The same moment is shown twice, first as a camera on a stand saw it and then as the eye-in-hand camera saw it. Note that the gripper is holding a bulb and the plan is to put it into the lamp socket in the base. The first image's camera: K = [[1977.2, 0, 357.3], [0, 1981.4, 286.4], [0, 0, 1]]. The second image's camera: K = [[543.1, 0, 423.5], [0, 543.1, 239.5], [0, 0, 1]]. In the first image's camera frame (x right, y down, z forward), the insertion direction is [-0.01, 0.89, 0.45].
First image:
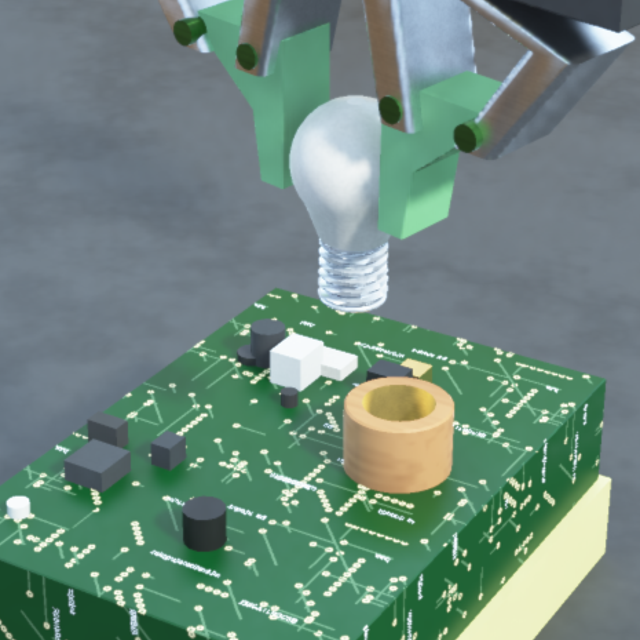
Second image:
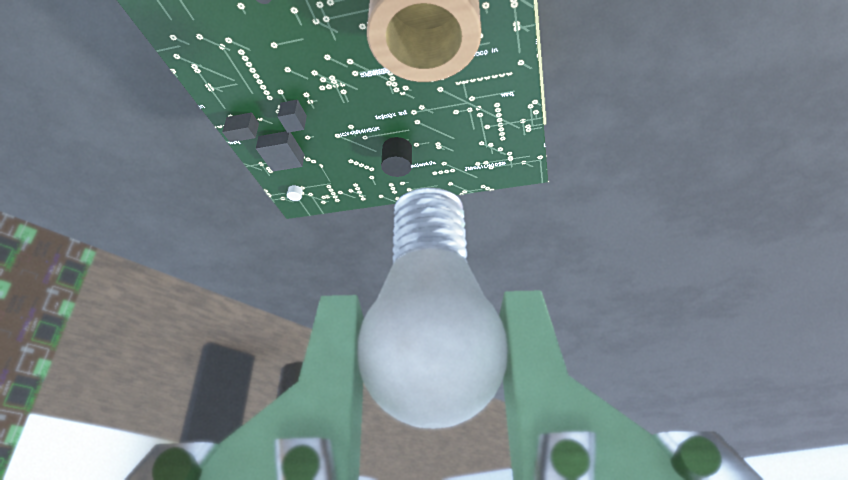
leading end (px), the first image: (352, 297)
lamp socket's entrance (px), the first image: (399, 402)
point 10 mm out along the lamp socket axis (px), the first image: (400, 354)
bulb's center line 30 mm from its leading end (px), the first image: (355, 136)
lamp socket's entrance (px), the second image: (423, 38)
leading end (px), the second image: (428, 207)
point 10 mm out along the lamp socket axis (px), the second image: (423, 75)
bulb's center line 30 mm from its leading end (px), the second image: (433, 379)
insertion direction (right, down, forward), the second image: [0.01, -0.84, 0.55]
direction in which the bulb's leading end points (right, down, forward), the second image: [-0.02, -0.85, 0.53]
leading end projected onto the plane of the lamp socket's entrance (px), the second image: (429, 98)
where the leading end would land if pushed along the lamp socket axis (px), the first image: (350, 432)
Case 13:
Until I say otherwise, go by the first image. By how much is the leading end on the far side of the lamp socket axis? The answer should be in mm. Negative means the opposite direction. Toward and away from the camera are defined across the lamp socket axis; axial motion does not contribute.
-10.9
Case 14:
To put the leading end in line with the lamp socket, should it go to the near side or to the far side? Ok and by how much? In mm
far side, 10.9 mm
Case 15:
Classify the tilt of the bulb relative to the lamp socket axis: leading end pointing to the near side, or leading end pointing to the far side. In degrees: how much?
far side, 2°
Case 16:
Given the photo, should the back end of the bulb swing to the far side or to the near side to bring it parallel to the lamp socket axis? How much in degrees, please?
far side, 2°
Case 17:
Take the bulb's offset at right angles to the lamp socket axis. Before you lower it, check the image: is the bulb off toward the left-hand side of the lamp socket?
Yes
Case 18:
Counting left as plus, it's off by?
8.6 mm
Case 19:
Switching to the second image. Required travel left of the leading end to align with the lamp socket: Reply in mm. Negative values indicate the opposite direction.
1.1
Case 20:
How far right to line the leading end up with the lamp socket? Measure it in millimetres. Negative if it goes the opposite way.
-1.1
